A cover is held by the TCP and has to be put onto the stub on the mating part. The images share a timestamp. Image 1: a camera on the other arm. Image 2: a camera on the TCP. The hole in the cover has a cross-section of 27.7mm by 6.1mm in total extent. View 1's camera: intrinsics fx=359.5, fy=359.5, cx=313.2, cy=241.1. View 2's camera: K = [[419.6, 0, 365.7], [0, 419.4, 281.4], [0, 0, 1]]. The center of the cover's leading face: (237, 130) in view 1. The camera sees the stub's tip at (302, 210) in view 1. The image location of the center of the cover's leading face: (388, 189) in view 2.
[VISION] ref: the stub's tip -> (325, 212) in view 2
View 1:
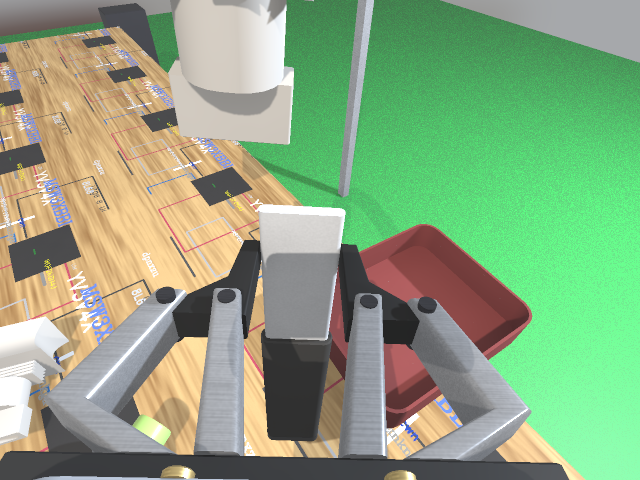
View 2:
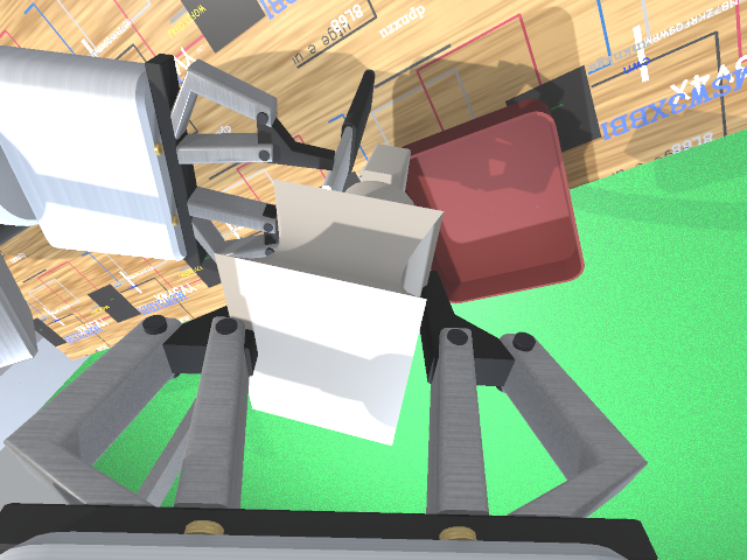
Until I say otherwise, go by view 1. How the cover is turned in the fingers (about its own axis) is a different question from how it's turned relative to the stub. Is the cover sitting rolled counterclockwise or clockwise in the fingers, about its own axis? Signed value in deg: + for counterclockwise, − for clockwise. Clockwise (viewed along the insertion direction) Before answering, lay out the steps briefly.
Across its leading end, its midline runs from (183, 126) to (290, 134)
Square in the fingers, that would run from (183, 126) to (289, 135)
So it's rolled about 0°
=> 0

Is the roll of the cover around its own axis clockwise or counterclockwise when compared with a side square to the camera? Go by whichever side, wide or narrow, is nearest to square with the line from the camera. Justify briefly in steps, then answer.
Across its leading end, its midline runs from (183, 126) to (290, 134)
Square to the camera, that would run from (182, 130) to (289, 130)
So it's rolled about 8° clockwise
=> Clockwise

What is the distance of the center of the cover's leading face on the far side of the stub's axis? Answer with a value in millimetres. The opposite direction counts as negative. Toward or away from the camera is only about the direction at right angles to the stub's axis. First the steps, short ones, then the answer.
View 1: leading end at (237, 130), stub at (302, 210)
View 2: leading end at (388, 189), stub at (325, 212)
Let g be the gap along the axis, d the offset away from view 1's camera, and s the offset to the right in view 1
s ≈ -18.9 mm
In view 1 it looks 24.5 mm out along the axis: 0.81 g + 0.59 d + 0.07 s = 24.5
In view 2 it looks 19.0 mm across the axis (right is positive): 0.94 d + 0.35 s = 19.0
Solving: g = 12.0 mm, d = 27.2 mm
=> 27.2

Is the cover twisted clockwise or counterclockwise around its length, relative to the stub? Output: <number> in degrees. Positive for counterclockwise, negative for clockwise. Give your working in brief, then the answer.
Across its leading end, its midline runs from (183, 126) to (290, 134)
Matched to the stub, that would run from (184, 125) to (289, 136)
So it's rolled about 3° counterclockwise
=> 3

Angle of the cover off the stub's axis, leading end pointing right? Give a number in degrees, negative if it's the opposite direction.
-2

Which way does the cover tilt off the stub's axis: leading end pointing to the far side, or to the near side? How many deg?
Far side, 7 deg
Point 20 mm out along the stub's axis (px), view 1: (304, 147)
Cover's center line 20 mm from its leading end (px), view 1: (233, 67)
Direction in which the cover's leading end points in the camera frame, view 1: [-0.11, 0.66, 0.74]
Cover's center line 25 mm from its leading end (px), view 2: (373, 228)
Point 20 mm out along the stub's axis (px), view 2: (315, 239)
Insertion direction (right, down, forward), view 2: [0.11, -0.65, 0.75]
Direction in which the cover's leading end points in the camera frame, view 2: [0.24, -0.66, 0.71]
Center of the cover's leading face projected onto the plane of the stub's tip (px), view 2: (390, 174)
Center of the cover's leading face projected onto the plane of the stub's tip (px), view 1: (240, 164)

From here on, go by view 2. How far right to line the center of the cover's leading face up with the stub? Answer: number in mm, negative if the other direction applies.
-21.8

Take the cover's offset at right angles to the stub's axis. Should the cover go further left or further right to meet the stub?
left
